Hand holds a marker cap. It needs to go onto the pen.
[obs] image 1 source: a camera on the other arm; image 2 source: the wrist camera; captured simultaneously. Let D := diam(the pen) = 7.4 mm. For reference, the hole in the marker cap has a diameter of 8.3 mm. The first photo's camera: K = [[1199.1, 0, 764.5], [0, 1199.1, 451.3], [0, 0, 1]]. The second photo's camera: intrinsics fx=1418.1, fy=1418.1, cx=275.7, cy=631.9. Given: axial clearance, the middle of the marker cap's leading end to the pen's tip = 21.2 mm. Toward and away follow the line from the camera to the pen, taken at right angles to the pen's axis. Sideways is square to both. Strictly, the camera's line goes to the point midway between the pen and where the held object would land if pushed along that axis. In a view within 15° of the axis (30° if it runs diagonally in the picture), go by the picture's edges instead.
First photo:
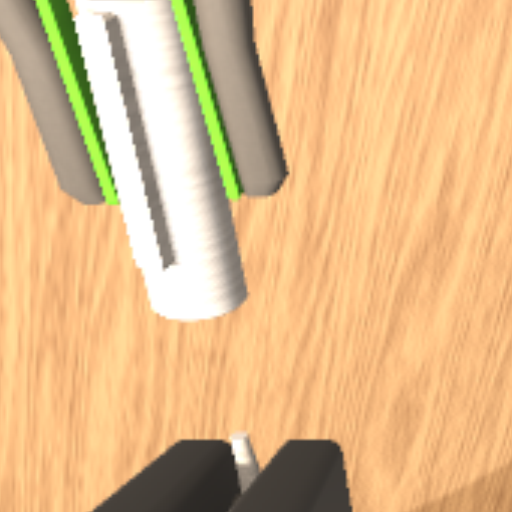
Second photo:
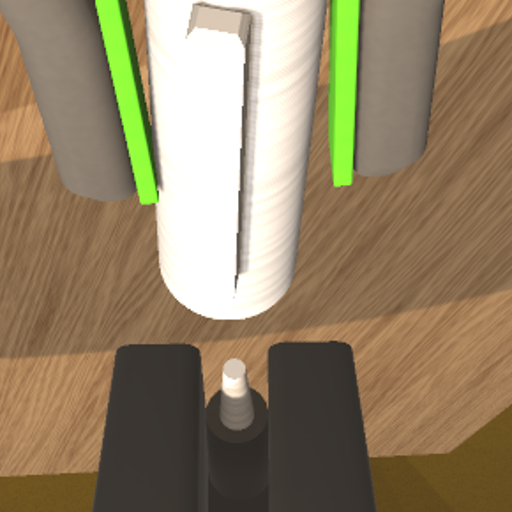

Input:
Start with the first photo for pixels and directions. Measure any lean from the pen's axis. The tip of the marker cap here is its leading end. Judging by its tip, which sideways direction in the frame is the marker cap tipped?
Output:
Left

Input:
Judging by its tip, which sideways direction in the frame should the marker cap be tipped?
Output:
Right
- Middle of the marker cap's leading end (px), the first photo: (200, 300)
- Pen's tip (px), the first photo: (239, 435)
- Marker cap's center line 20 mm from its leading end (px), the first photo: (167, 151)
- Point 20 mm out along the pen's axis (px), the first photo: (203, 309)
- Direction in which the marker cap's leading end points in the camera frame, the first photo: [-0.06, 0.83, 0.56]
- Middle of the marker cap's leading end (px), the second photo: (227, 259)
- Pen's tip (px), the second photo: (234, 369)
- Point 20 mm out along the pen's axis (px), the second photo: (228, 267)
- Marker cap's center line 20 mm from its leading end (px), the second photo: (232, 112)
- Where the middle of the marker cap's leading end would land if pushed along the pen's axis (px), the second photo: (234, 368)
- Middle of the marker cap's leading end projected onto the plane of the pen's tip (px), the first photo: (239, 435)
